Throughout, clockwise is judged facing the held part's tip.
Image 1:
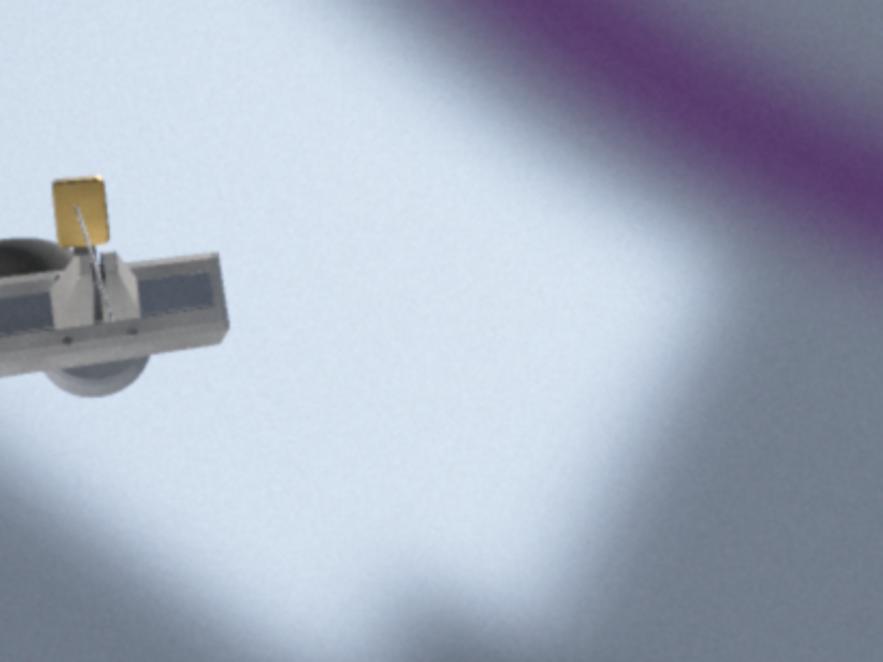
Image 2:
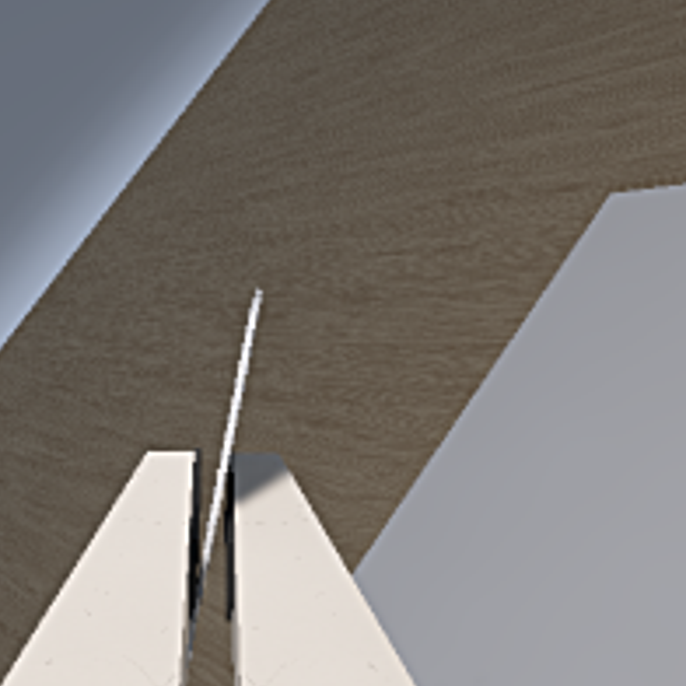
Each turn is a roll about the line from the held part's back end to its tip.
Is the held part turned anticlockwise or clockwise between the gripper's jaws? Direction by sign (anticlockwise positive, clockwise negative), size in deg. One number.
10

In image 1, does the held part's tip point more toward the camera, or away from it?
Toward

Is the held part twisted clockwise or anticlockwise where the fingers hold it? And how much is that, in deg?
Anticlockwise, 10°
